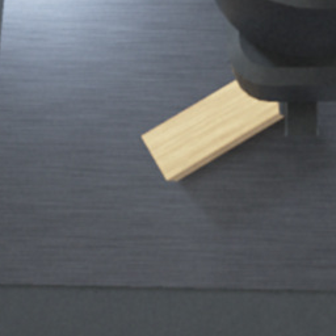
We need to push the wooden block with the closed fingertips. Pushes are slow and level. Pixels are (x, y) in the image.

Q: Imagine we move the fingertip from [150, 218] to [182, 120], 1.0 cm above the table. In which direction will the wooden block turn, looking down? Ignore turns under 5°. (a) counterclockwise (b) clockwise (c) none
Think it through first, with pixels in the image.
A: In the image, it goes mostly up.
The center of mass is at [218, 124].
The push's line passes left of the center of mass.
Pushing up, left of the center of mass, turns it clockwise.
Answer: b
